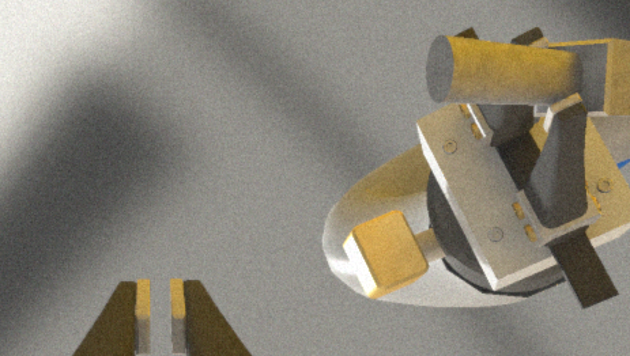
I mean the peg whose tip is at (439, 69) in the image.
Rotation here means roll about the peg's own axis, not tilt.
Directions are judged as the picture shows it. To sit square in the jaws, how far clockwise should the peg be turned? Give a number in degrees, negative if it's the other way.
-32
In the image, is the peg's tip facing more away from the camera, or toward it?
Toward
